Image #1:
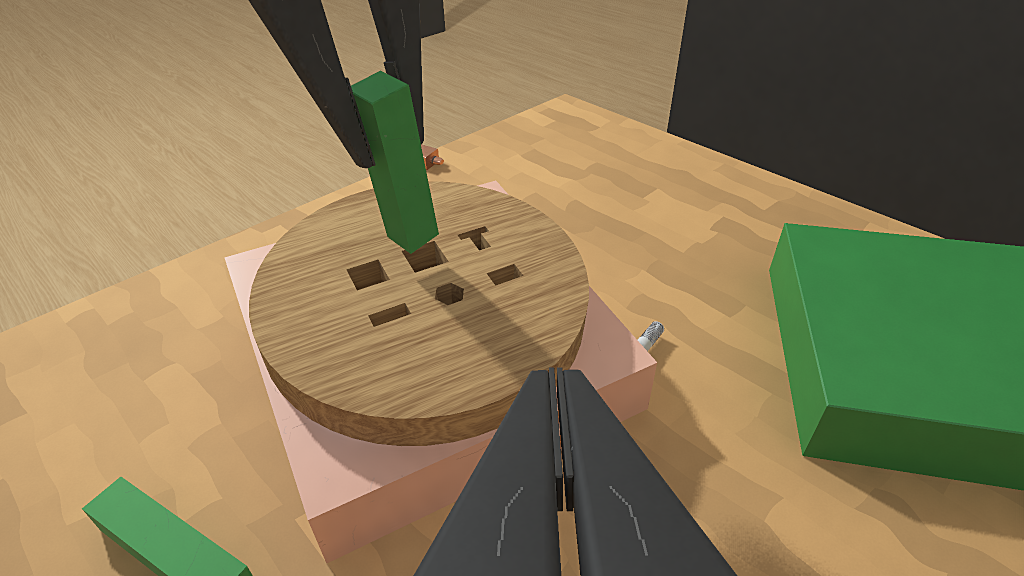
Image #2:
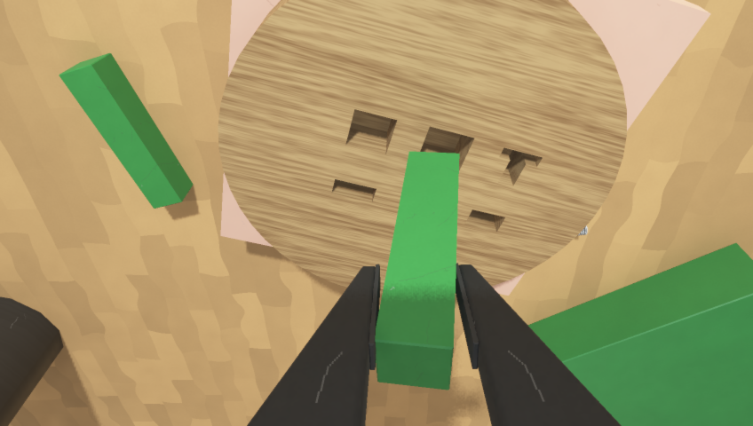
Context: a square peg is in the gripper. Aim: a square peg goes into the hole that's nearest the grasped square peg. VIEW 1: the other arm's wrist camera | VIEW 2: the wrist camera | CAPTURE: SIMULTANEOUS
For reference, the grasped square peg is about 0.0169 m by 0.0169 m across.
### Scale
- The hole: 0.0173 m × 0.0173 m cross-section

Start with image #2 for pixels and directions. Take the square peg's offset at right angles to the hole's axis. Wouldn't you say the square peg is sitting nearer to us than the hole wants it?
Yes

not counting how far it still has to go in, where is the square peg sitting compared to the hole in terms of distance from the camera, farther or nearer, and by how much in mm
nearer, 1.6 mm

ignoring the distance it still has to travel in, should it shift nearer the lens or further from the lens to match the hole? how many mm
further from the lens, 1.6 mm

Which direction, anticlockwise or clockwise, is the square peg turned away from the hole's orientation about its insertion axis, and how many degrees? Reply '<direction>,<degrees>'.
anticlockwise,17

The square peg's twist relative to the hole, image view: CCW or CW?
CCW

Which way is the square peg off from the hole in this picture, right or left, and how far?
Left, 4.6 mm

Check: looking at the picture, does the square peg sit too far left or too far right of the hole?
Too far left

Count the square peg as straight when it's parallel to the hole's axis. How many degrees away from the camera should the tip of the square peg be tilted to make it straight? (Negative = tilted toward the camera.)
-2°

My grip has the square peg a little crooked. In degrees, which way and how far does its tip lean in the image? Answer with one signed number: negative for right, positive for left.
-6°

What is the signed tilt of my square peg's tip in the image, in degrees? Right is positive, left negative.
6°

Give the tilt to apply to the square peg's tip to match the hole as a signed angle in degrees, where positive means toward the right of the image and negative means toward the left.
-6°
